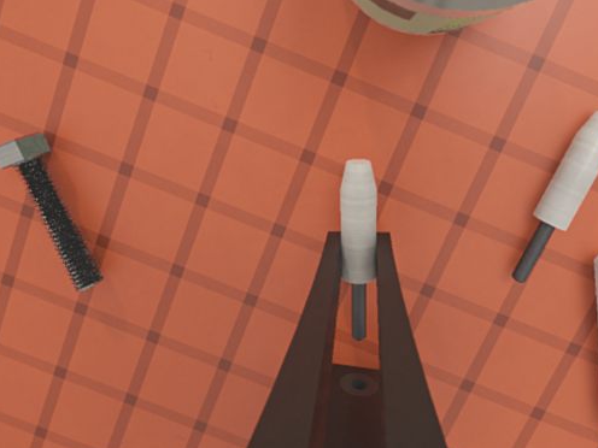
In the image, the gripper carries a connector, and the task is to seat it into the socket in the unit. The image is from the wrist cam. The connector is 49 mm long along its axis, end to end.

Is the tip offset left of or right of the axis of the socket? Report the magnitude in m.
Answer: left, 0.0018 m
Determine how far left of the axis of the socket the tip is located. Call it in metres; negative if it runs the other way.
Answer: 0.0018
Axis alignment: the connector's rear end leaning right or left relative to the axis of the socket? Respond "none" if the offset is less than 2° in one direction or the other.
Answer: left
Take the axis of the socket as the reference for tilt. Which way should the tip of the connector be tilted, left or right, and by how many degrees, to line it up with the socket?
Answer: Left, 8 degrees
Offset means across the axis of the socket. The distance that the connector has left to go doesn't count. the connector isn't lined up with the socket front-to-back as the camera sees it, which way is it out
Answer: back, away from the camera
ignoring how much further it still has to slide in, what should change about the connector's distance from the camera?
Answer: make it closer
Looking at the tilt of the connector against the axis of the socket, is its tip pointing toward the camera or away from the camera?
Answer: away
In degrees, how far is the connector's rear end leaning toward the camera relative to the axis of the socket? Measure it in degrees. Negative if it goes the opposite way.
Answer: 3
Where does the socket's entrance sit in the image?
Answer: (358, 384)
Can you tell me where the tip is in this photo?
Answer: (359, 337)
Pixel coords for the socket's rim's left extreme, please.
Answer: (350, 383)
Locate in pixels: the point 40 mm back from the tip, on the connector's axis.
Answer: (358, 195)
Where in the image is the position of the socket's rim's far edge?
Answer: (359, 379)
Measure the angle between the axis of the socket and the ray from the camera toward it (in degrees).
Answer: 56°
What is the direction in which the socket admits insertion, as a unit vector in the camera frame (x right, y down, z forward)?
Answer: [-0.13, 0.97, 0.20]
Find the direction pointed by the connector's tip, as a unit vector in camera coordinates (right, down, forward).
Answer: [0.01, 0.97, 0.23]
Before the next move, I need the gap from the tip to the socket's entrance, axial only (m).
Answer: 0.0127 m
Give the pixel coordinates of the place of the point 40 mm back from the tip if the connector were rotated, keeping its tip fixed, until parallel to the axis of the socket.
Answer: (380, 195)
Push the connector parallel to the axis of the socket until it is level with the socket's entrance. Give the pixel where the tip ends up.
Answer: (352, 379)
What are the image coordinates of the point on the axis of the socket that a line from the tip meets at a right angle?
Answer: (365, 342)
